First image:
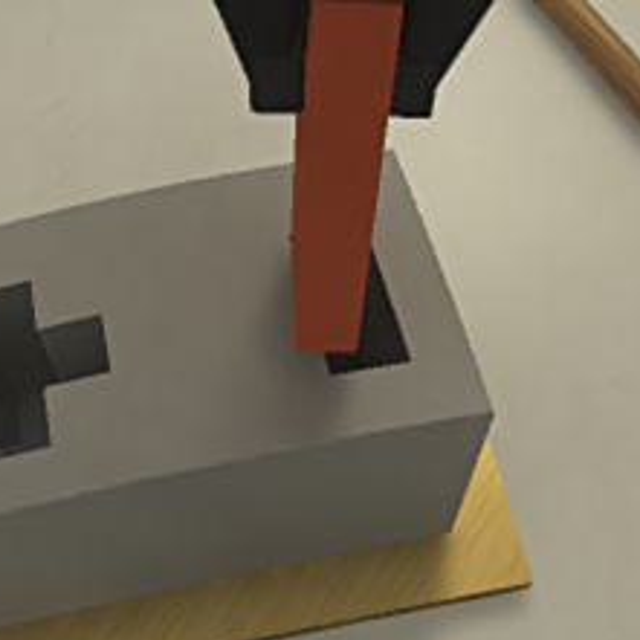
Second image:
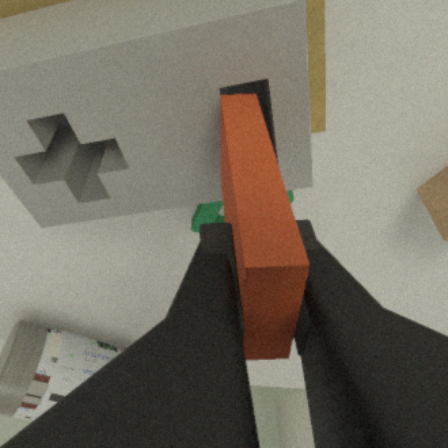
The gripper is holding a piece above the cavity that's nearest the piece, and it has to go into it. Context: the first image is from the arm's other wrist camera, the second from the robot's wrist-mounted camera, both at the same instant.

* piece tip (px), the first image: [322, 289]
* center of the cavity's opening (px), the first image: [347, 294]
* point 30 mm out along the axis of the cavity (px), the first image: [355, 163]
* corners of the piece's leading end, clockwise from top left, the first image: [290, 233], [347, 234], [356, 352], [294, 350]
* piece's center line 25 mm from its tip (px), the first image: [332, 167]
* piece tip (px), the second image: [236, 138]
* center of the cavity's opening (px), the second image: [251, 130]
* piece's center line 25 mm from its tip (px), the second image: [246, 192]
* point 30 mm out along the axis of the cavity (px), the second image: [259, 205]
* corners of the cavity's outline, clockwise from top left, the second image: [218, 88], [268, 78], [278, 166], [237, 173]
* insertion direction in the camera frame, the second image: [0.02, -0.72, 0.70]
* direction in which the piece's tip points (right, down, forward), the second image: [-0.03, -0.65, 0.76]
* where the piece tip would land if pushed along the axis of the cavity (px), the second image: [236, 133]
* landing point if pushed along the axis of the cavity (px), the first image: [321, 298]

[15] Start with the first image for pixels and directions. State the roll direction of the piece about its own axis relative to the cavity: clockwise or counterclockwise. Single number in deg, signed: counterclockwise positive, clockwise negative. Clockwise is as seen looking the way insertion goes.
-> -11

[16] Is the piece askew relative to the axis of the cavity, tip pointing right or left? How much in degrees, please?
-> 2 degrees left

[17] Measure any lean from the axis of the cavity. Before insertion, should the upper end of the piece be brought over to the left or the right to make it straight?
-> left

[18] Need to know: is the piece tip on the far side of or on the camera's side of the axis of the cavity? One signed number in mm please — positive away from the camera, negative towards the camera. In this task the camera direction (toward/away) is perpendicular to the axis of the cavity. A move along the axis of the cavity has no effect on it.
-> -1.1

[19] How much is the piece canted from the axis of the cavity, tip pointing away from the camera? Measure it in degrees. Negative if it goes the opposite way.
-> -6

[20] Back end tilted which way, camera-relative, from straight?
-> Away from the camera.

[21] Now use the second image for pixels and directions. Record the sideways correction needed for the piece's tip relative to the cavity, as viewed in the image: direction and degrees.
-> Right, 3°

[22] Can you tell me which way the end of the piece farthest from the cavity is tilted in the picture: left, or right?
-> Right
